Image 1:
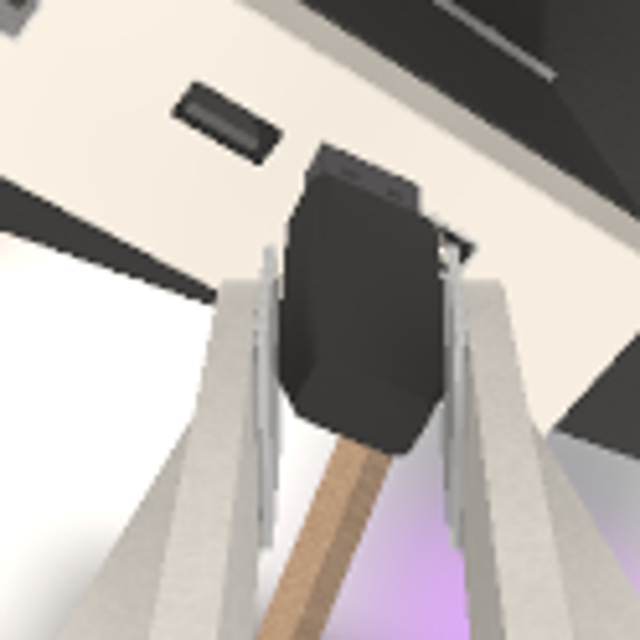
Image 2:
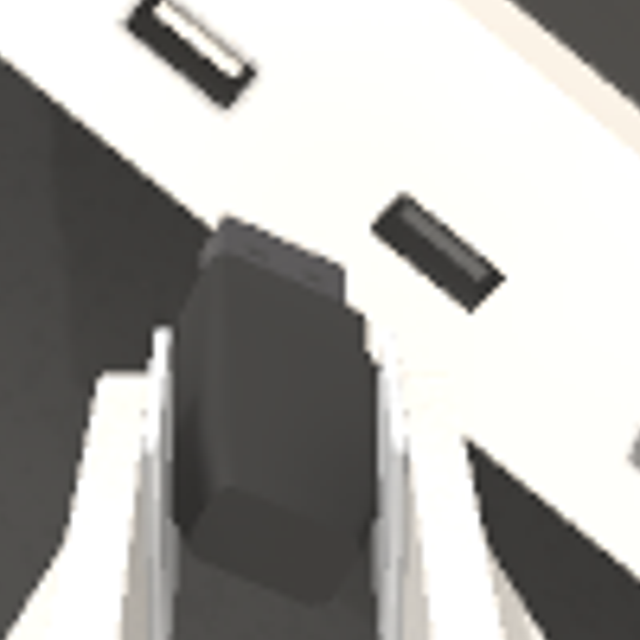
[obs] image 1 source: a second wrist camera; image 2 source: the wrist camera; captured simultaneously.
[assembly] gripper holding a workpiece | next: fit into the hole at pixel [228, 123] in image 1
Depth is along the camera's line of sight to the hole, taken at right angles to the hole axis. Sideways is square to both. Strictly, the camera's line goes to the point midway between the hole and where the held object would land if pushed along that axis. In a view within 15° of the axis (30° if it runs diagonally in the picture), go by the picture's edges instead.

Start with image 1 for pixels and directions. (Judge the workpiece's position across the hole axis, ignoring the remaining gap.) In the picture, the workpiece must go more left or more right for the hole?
More left
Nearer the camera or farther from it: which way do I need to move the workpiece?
Nearer the camera.
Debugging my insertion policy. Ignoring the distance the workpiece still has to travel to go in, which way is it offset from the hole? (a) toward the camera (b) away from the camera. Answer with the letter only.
b
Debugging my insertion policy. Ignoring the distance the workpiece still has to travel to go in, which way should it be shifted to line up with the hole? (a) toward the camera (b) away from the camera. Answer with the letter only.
a
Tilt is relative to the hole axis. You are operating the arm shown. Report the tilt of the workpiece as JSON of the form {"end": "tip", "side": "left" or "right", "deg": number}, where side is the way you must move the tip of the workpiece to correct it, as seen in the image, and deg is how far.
{"end": "tip", "side": "left", "deg": 10}
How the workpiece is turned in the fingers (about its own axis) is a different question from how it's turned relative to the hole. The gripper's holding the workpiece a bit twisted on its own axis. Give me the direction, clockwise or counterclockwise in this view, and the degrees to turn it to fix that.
Counterclockwise, 26°
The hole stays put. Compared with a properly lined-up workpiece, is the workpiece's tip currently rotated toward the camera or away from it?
The tip is rotated 8° away from the camera.
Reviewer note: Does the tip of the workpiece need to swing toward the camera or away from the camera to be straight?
The tip needs to swing 8° toward the camera.
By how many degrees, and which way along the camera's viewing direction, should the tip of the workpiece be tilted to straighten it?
8° toward the camera
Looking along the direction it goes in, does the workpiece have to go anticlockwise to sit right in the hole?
No
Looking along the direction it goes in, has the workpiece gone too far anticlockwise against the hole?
Yes
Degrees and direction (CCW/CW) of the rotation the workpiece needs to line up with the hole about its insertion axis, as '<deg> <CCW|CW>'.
11 CW
